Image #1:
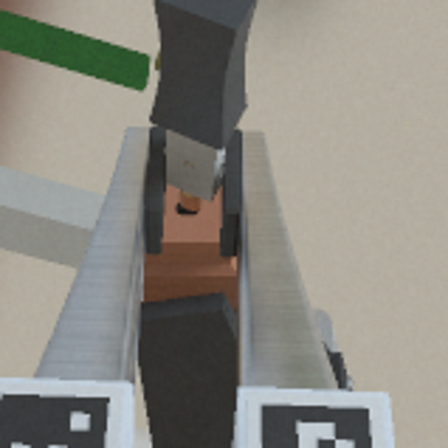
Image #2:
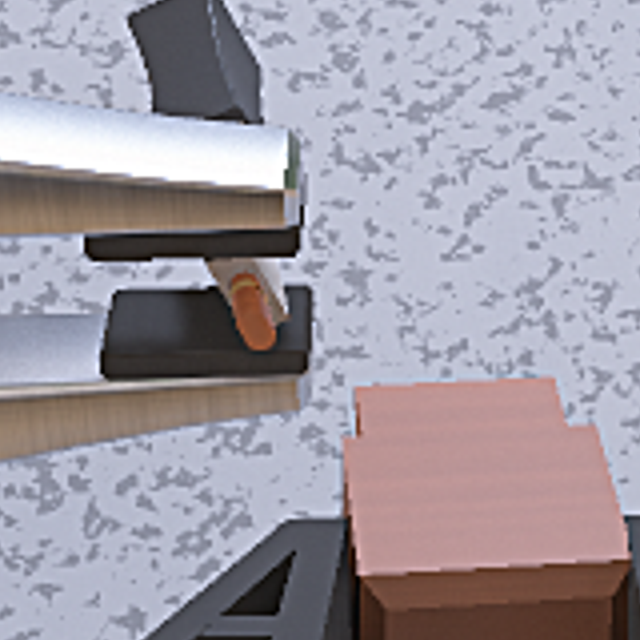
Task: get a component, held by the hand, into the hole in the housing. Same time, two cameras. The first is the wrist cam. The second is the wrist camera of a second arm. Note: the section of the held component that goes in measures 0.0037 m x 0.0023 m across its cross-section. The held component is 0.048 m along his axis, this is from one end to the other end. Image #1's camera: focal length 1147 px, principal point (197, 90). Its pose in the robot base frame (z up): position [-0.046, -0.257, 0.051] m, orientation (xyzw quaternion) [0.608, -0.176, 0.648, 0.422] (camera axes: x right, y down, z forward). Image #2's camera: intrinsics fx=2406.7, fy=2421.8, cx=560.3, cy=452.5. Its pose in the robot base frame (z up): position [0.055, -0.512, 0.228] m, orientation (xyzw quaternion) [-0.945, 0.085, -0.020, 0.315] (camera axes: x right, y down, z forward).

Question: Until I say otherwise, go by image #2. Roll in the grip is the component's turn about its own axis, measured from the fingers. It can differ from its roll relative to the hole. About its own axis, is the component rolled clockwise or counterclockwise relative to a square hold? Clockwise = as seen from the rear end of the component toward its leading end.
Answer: Clockwise
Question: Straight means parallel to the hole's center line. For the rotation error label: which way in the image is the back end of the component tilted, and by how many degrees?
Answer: Left, 4°
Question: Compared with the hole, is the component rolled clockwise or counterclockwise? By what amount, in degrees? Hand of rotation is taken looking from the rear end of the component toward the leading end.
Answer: Clockwise, 25 degrees
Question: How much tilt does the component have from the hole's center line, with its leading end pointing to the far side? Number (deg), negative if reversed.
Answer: 1
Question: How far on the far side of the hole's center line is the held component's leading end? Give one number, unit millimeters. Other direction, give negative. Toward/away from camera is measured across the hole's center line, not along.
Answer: -1.3
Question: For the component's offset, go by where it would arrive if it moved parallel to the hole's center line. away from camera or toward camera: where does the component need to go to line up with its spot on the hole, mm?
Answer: away from camera, 1.3 mm
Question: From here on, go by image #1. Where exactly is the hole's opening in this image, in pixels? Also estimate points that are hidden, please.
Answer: (187, 208)
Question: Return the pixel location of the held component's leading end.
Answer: (190, 203)
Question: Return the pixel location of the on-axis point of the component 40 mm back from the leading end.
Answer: (205, 33)
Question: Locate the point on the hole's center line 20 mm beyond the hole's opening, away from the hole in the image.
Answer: (190, 135)
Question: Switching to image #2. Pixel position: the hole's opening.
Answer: (453, 472)
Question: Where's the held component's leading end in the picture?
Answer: (256, 331)
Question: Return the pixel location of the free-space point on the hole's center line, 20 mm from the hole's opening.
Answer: (424, 320)
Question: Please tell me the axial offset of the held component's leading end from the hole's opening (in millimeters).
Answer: 19.6 mm
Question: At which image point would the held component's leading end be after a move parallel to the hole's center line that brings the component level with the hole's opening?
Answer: (269, 483)
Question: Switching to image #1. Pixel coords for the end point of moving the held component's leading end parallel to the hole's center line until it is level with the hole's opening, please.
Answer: (187, 273)
